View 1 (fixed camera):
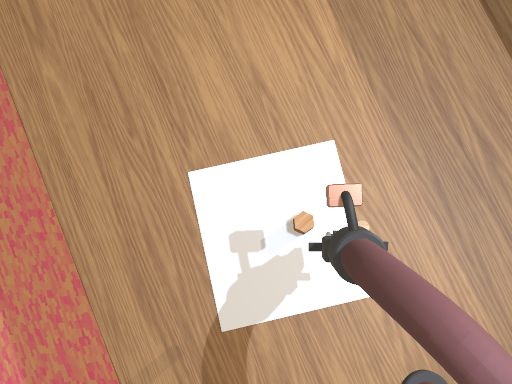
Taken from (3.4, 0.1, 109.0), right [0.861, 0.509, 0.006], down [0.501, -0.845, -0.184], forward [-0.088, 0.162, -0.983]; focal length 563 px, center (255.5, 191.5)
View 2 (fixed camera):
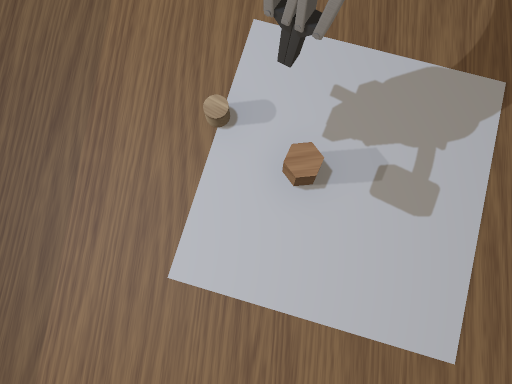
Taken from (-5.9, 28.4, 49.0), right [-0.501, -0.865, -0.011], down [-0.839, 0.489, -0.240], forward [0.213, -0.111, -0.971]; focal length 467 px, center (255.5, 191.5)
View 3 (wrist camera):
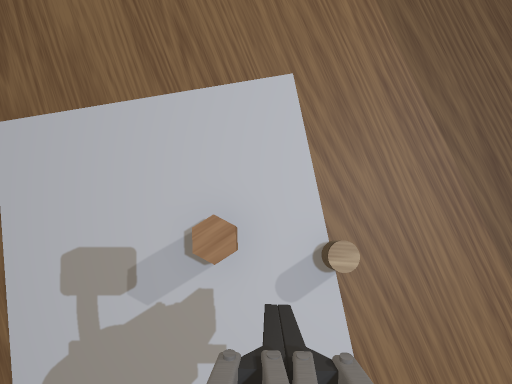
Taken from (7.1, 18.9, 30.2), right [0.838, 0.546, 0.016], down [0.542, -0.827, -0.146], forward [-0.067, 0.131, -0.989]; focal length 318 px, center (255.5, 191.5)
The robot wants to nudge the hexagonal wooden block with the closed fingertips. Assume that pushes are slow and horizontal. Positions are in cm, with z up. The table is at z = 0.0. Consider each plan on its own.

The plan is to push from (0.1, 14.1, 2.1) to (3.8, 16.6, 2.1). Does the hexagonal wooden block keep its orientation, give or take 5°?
Yes.

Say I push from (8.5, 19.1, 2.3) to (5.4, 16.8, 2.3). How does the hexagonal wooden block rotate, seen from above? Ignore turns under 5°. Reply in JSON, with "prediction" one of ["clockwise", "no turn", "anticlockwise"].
{"prediction": "clockwise"}

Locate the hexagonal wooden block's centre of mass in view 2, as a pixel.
(302, 164)

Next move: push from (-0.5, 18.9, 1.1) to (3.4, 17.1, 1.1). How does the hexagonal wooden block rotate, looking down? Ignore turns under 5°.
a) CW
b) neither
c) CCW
c

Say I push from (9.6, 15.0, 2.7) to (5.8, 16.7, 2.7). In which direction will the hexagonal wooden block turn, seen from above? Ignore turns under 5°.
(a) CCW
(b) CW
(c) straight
c

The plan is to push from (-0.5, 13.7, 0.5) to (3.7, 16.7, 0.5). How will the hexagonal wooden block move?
It slides along with almost no turn.

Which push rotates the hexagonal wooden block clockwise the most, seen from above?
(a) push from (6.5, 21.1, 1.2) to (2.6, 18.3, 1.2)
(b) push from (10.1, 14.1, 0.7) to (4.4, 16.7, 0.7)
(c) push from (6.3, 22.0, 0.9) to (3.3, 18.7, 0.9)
(b)
